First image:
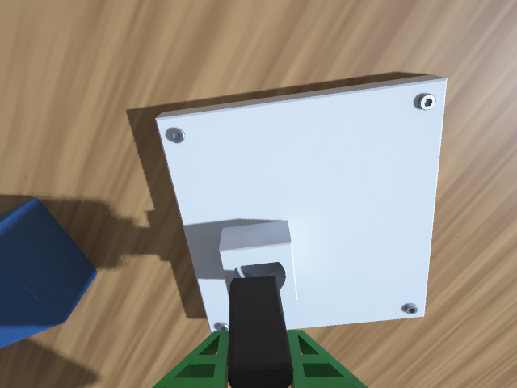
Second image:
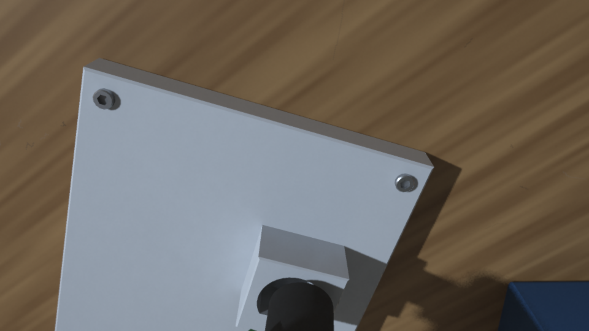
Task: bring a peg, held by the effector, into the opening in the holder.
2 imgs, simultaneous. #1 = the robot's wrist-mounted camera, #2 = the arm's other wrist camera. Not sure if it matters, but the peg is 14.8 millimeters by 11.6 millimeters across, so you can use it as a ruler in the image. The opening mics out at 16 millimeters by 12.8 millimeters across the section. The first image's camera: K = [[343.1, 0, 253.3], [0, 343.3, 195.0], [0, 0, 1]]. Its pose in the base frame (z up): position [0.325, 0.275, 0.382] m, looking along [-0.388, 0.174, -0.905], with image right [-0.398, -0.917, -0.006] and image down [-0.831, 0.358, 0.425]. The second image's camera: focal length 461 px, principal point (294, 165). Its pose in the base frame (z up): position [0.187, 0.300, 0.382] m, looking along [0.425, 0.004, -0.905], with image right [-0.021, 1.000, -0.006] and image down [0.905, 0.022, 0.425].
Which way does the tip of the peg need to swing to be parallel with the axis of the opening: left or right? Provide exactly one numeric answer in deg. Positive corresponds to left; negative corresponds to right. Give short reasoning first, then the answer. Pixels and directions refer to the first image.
Tip at (254, 286)
30 mm back along its center line: (260, 374)
If it were straight, that would be at (253, 375)
The difference has a component of 7.3 px right
At about 4.46 px/mm, that's 7.3 / 4.46 = 1.6 mm
Its tail end leans asin(1.6 / 30) = 3° that way, so its tip points left
Answer: -3
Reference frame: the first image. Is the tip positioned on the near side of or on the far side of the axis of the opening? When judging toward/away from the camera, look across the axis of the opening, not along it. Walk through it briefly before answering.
The first image: tip at (254, 286), opening at (259, 276)
The second image: tip at (301, 305), opening at (290, 304)
Let g be the gap along the axis, d the offset away from the first image's camera, and s the offset to the right in the first image
s ≈ -1.7 mm
In the first image it looks 2.9 mm out along the axis: 0.62 g + 0.78 d + 0.01 s = 2.9
In the second image it looks 0.2 mm out along the axis: 0.67 g - 0.68 d - 0.29 s = 0.2
Solving: g = 1.9 mm, d = 2.3 mm
Answer: far side
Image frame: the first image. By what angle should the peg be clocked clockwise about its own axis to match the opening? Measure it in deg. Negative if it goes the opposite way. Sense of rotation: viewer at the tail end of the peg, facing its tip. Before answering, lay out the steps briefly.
Across its tip, its midline runs from (232, 287) to (275, 285)
Matched to the opening, that would run from (232, 289) to (275, 283)
So it's rolled about 7° clockwise
Answer: -7
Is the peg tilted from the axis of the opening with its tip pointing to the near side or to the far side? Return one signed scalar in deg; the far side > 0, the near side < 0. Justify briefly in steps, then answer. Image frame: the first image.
Tip at (254, 286)
30 mm back along its center line: (260, 374)
If it were straight, that would be at (253, 375)
The difference has a component of 0.8 px to the near side
At about 3.04 px/mm, that's 0.8 / 3.04 = 0.3 mm
Its tail end leans asin(0.3 / 30) = 1° that way, so its tip points to the far side
Answer: 1
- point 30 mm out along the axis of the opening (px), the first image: (260, 361)
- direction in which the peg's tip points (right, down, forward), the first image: [-0.05, -0.42, 0.91]
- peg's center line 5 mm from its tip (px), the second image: (300, 321)
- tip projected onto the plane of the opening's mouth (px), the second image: (301, 300)
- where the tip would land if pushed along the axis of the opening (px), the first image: (254, 282)
